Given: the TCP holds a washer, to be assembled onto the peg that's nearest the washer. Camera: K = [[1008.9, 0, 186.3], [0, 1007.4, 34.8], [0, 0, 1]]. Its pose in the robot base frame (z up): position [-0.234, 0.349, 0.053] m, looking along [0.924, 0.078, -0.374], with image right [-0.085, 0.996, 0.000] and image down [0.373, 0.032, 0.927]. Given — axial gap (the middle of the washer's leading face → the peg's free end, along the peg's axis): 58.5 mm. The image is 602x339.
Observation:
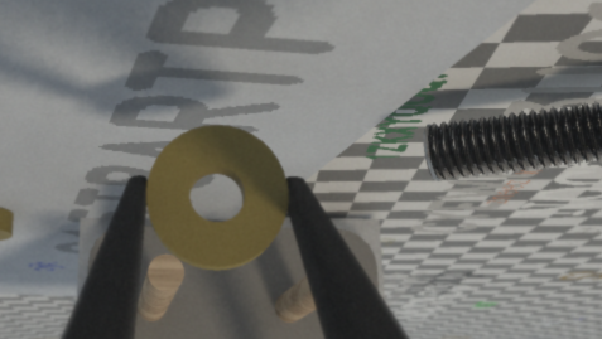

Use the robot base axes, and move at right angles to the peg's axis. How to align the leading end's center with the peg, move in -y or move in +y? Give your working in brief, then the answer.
Move right ≈ -3.2 mm, along [0.00, 1.00, 0.00]
Move down in the image ≈ 1.2 mm, along [0.00, 0.00, 1.00]
y: -3.2 × 1.0 + 1.2 × 0.0 = -3.2 mm
Answer: -y
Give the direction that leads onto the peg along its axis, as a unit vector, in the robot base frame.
[1.00, 0.00, 0.00]
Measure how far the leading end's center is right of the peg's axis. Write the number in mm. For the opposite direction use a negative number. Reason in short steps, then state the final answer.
Leading end at [215, 200], peg at [166, 272]
Gap along the axis ≈ 58.5 mm
Pushed straight on, it lands at [182, 266]
Its miss has a component of 16.5 px right
Scale that way ≈ 5.1 px/mm
Offset = 16.5 / 5.1 = 3.2 mm
Answer: 3.2
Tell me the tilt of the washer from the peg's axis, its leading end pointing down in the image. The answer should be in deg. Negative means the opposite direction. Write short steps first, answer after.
Leading end at [215, 200]
10 mm back along its center line: [218, 188]
If it were straight, that would be at [224, 183]
The difference has a component of 5.3 px down in the image
At about 7.37 px/mm, that's 5.3 / 7.37 = 0.7 mm
Its rear end leans asin(0.7 / 10) = 4° that way, so its leading end points up in the image
Answer: -4
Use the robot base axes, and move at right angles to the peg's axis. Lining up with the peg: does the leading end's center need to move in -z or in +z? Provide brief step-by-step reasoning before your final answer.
Move right ≈ -3.2 mm, along [0.00, 1.00, 0.00]
Move down in the image ≈ 1.2 mm, along [0.00, 0.00, 1.00]
z: -3.2 × 0.0 + 1.2 × 1.0 = 1.2 mm
Answer: +z
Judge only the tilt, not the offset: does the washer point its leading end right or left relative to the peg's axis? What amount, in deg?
4° right
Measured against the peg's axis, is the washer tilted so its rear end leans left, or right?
left
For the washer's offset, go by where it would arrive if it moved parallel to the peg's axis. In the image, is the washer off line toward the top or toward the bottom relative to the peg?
Toward the top
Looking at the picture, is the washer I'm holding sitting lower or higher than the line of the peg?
higher
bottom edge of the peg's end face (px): [165, 291]
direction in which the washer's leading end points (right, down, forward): [-0.01, 0.31, 0.95]
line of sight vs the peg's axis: 9°
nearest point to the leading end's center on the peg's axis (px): [193, 208]
